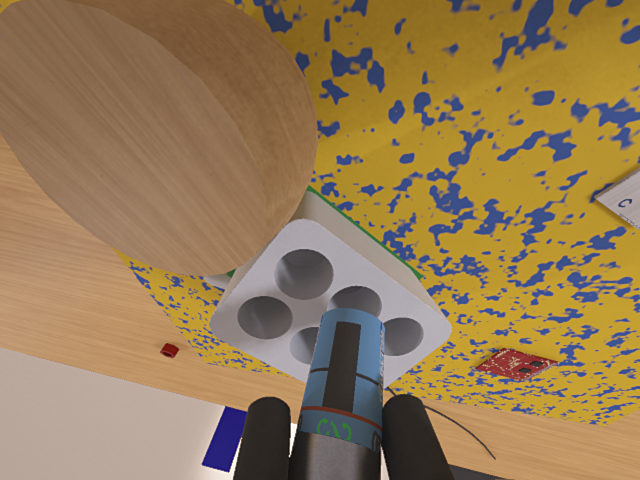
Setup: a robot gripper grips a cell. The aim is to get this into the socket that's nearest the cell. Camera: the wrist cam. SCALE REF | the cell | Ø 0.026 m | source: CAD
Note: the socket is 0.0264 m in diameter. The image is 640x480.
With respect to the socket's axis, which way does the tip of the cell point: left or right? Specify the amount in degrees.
right, 19°
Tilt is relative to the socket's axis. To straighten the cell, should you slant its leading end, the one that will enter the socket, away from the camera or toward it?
away
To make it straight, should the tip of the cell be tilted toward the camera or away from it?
The tip should be tilted 17° away from the camera.
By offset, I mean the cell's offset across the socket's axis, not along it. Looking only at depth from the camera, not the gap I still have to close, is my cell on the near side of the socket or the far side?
It's on the near side.
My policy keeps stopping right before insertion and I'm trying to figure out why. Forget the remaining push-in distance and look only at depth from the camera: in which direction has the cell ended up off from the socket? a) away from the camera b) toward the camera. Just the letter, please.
b
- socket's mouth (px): [354, 308]
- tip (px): [352, 324]
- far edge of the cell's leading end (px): [358, 339]
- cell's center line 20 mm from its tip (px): [345, 376]
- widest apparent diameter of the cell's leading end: 64 px
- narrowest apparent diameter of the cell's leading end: 31 px
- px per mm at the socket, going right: 2.1
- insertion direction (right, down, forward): [-0.04, -0.40, 0.91]
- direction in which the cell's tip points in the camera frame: [0.21, -0.68, 0.70]
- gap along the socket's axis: 15.9 mm
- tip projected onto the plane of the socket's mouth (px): [346, 300]
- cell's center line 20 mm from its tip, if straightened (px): [361, 367]
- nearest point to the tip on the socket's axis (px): [361, 333]
